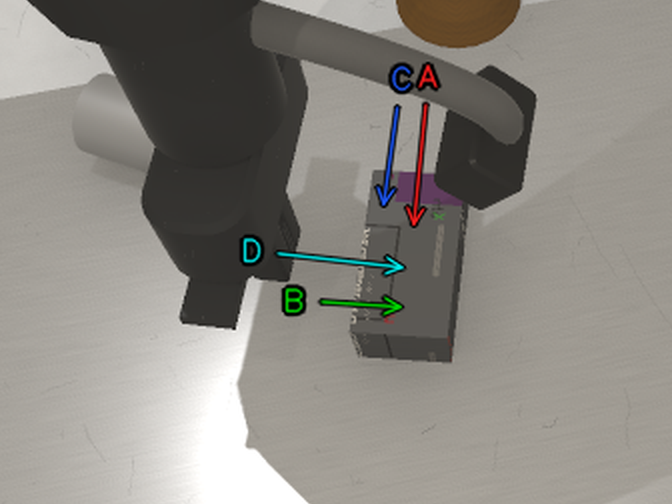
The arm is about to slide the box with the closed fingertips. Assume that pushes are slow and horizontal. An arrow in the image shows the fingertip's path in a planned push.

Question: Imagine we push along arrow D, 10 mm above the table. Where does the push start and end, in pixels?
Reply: From [277, 253] to [401, 267]

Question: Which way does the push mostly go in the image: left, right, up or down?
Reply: right

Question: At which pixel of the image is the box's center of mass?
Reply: [412, 265]

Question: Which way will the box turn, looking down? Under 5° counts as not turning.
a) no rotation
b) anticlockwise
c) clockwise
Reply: a
